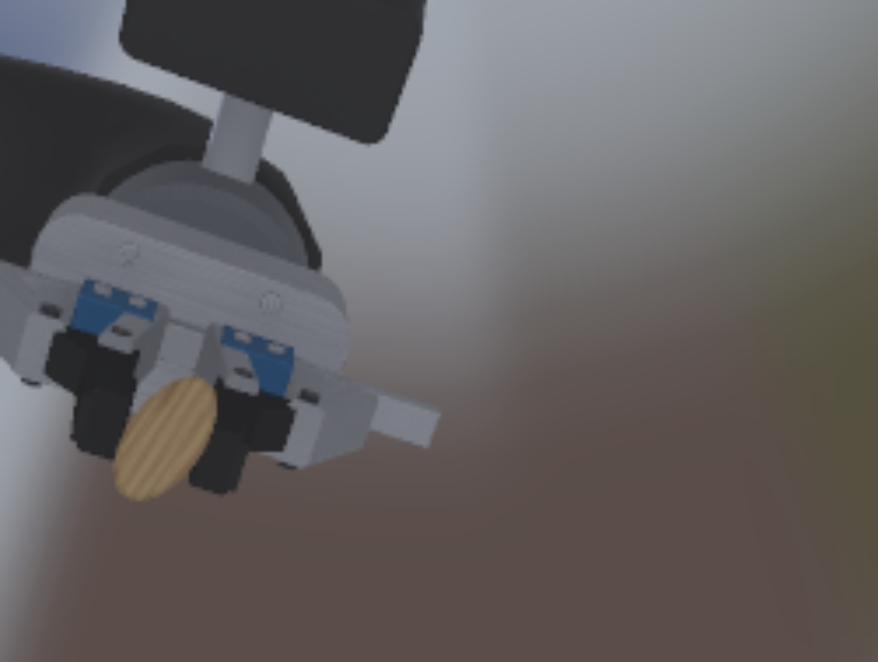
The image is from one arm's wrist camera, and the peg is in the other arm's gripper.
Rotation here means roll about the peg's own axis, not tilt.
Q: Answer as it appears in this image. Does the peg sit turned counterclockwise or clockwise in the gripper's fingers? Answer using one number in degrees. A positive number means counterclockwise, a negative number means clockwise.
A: -19
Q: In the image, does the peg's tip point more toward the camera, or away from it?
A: toward
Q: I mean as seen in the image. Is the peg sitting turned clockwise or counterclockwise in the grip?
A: clockwise
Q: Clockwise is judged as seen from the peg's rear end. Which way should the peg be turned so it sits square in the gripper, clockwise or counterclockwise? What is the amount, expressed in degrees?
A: clockwise, 19 deg
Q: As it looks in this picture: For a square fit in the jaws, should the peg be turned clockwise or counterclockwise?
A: counterclockwise
